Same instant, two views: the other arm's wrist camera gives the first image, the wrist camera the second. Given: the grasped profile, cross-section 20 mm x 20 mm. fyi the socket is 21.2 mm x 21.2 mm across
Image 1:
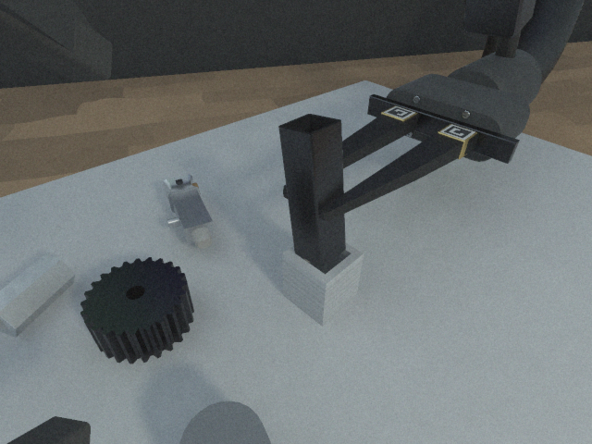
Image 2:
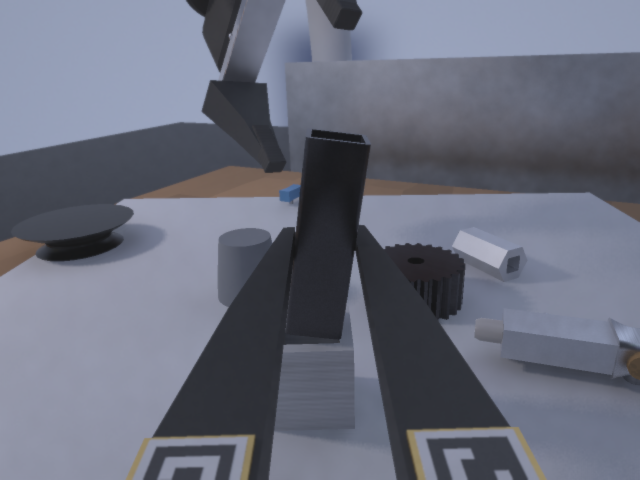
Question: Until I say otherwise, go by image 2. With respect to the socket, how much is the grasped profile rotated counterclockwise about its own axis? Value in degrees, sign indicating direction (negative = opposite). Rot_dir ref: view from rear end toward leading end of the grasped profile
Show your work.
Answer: Across its leading end, its midline runs from (287, 319) to (340, 325)
Matched to the socket, that would run from (287, 319) to (340, 324)
So it's rolled about 1° clockwise
So: -1

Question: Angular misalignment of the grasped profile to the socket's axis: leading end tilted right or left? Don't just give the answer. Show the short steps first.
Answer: Leading end at (313, 322)
50 mm back along its center line: (330, 192)
If it were straight, that would be at (308, 191)
The difference has a component of 22.4 px right
At about 3.01 px/mm, that's 22.4 / 3.01 = 7.4 mm
Its rear end leans asin(7.4 / 50) = 9° that way, so its leading end points left
So: Left

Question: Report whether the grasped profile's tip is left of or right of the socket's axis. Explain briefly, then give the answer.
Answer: Leading end at (313, 322), socket at (310, 327)
Gap along the axis ≈ 1.7 mm
Pushed straight in, it lands at (314, 326)
Its miss has a component of 4.1 px right
Scale that way ≈ 2.69 px/mm
Offset = 4.1 / 2.69 = 1.5 mm
So: Right

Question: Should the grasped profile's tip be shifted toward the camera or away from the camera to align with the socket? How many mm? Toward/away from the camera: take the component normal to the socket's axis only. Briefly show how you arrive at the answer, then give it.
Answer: Image 2: leading end at (313, 322), socket at (310, 327)
Image 1: leading end at (320, 250), socket at (323, 253)
Let g be the gap along the axis, d the offset away from image 2's camera, and s the offset to the right in image 2
s ≈ 1.5 mm
In image 2 it looks 1.9 mm out along the axis: 0.85 g + 0.53 d = 1.9
In image 1 it looks 1.4 mm out along the axis: 0.73 g - 0.56 d + 0.4 s = 1.4
Solving: g = 1.7 mm, d = 0.8 mm
So: 0.8 mm toward

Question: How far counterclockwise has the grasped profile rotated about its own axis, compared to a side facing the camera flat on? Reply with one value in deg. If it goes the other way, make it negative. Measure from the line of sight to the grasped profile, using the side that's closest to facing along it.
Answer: 3

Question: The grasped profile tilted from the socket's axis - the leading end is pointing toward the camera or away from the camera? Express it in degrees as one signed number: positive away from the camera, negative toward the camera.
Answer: 0

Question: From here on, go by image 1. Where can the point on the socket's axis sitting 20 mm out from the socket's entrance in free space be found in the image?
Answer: (325, 224)

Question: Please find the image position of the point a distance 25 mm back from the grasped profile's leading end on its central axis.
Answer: (316, 210)

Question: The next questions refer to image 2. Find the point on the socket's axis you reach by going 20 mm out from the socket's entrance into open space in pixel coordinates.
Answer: (307, 279)

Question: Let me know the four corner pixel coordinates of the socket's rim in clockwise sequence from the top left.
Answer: (283, 313), (337, 312), (339, 343), (279, 344)

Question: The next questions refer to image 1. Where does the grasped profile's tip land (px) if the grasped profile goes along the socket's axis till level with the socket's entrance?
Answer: (319, 252)
